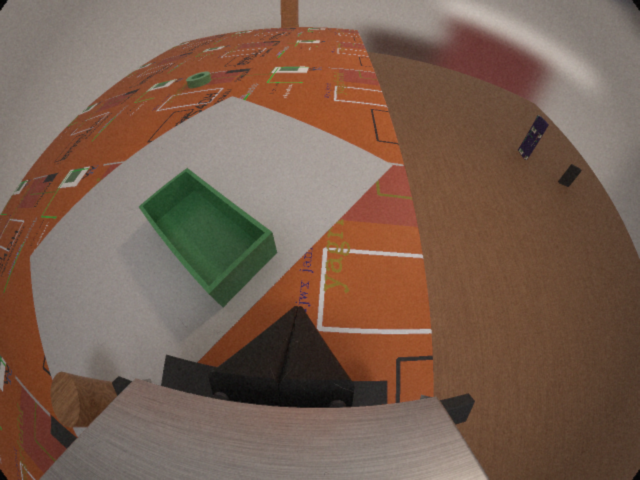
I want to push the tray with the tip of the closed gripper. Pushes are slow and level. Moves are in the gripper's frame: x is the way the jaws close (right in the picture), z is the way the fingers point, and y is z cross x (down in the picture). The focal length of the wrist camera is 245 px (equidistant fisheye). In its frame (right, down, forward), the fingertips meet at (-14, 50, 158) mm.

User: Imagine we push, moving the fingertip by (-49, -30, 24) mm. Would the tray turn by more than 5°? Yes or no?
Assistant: No

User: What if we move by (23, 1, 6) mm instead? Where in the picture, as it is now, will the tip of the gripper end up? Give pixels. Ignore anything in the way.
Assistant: (332, 312)

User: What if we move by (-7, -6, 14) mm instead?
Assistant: (290, 298)
